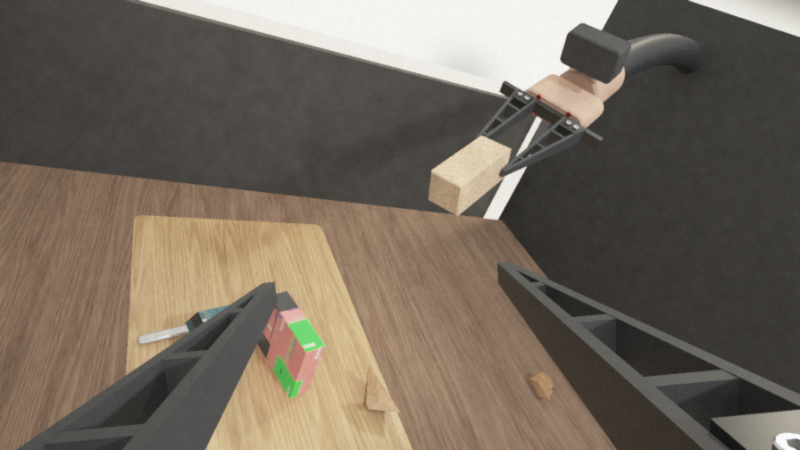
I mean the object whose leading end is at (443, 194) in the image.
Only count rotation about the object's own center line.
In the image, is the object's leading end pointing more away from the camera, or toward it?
Toward

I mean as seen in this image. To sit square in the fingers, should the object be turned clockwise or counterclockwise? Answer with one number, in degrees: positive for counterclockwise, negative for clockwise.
-10

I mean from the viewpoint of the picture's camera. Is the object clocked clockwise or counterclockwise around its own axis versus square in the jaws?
Counterclockwise
